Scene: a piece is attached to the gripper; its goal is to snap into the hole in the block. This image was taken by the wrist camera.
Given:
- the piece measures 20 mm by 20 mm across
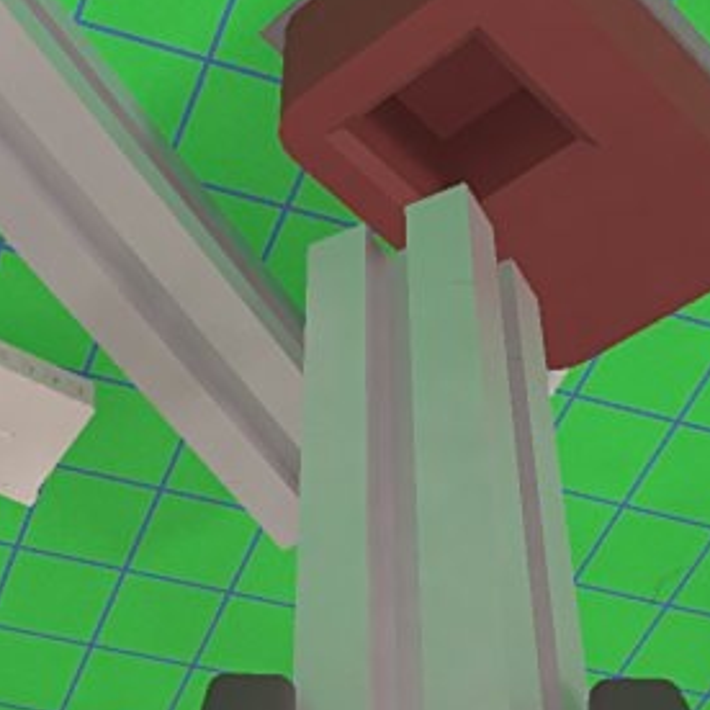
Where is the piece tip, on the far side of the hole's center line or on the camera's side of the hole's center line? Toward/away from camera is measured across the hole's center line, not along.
Far side
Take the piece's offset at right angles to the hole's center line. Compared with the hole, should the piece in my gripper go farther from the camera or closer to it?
It should go closer to the camera.
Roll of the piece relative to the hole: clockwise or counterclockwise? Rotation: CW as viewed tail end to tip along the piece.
Clockwise
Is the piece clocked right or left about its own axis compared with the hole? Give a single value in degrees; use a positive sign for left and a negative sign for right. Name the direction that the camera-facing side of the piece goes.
-14
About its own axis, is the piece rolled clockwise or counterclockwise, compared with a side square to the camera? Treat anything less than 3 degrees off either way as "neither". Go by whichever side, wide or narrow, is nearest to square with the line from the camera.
Counterclockwise
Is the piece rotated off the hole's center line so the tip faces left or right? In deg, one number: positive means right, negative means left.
0
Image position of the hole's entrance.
(461, 142)
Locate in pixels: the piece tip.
(423, 273)
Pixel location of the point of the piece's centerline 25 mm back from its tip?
(431, 429)
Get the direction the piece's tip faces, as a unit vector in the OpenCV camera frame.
[0.07, -0.64, 0.76]
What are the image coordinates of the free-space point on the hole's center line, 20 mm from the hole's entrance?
(470, 247)
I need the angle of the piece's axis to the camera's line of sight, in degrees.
42
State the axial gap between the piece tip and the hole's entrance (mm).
19.3
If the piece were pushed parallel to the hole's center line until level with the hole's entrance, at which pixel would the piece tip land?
(418, 172)
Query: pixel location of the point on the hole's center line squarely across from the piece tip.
(470, 242)
